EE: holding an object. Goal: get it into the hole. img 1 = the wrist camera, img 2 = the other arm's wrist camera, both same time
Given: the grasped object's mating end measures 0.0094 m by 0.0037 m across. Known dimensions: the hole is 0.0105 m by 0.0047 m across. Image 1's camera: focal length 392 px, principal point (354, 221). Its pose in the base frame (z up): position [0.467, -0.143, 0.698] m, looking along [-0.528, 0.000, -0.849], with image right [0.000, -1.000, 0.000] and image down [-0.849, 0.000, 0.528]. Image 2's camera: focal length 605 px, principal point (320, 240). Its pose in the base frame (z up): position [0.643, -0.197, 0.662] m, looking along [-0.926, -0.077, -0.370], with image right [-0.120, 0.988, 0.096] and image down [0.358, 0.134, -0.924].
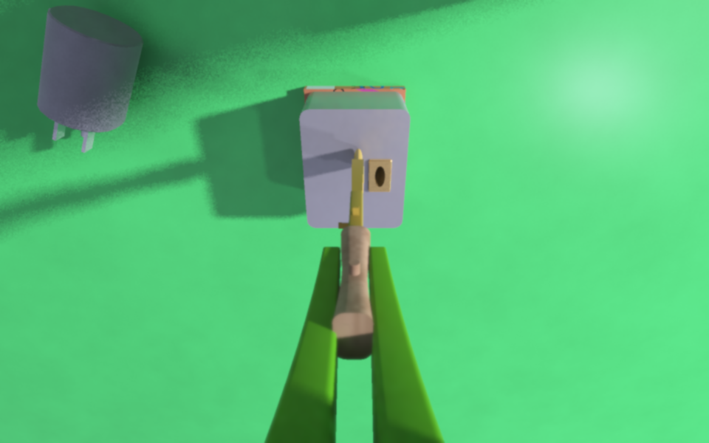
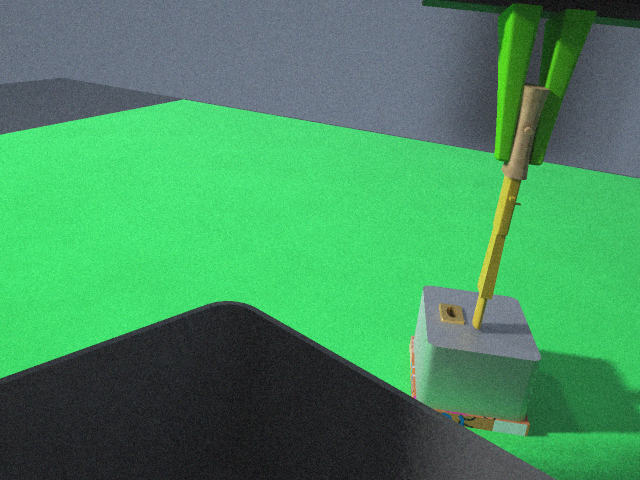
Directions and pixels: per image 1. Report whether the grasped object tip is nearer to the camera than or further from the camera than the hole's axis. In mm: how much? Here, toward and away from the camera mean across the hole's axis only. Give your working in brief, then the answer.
Image 1: tip at (358, 158), hole at (379, 176)
Image 2: tip at (476, 324), hole at (451, 312)
Let g be the gap along the axis, d the offset away from image 1's camera, and s the offset to the right in image 1
s ≈ -9.1 mm
In image 1 it looks -9.4 mm out along the axis: 0.43 g + 0.9 d + 0.05 s = -9.4
In image 2 it looks -2.9 mm out along the axis: 0.9 g + 0.43 d - 0.11 s = -2.9
Solving: g = 0.5 mm, d = -10.2 mm
Final answer: Nearer, 10.2 mm
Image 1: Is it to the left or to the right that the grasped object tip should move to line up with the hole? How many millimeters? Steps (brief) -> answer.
Tip at (358, 158), hole at (379, 176)
Gap along the axis ≈ 0.4 mm
Pushed straight in, it lands at (358, 157)
Its miss has a component of 20.2 px to the left
Scale that way ≈ 2.22 px/mm
Offset = 20.2 / 2.22 = 9.1 mm
Final answer: Right, 9.1 mm
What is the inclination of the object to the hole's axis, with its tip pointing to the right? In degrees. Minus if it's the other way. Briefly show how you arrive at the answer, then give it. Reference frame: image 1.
Tip at (358, 158)
50 mm back along its center line: (356, 213)
If it were straight, that would be at (359, 216)
The difference has a component of 2.6 px to the left
At about 2.98 px/mm, that's 2.6 / 2.98 = 0.9 mm
Its tail end leans asin(0.9 / 50) = 1° that way, so its tip points to the right
Final answer: 1
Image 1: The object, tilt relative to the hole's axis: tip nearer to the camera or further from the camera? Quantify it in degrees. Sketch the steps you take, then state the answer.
If it were straight, the object would be seen about 23° from end-on
It's seen about 22° from end-on
Its tail end leans 23 - 22 = 1° nearer to the camera, so its tip points further from the camera
Final answer: Further, 1 degree
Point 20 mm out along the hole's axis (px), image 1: (382, 197)
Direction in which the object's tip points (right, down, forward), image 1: [0.02, -0.51, 0.86]
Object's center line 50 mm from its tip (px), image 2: (502, 219)
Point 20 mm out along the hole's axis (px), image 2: (459, 272)
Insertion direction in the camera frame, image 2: [-0.10, 0.92, 0.37]
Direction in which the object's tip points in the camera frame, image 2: [-0.11, 0.91, 0.39]
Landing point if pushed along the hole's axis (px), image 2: (476, 325)
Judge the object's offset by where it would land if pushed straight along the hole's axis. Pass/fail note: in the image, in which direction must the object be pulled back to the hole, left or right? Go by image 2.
Left
